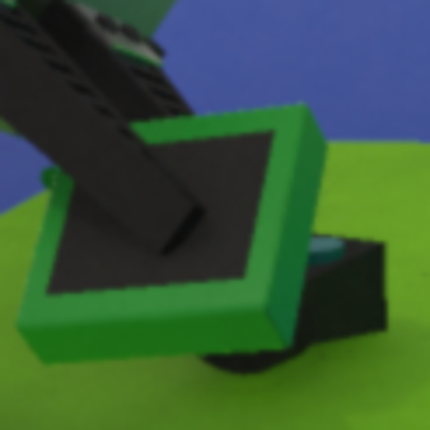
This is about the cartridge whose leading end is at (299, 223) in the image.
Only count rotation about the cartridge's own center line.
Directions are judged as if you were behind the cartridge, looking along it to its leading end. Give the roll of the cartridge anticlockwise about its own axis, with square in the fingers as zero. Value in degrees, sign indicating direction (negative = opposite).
25
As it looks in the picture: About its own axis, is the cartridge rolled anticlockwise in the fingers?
no
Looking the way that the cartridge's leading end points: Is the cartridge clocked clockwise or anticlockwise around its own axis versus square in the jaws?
anticlockwise
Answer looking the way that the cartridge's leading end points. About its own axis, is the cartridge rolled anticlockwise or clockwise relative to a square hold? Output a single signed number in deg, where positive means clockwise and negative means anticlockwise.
-25
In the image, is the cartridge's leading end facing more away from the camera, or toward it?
toward
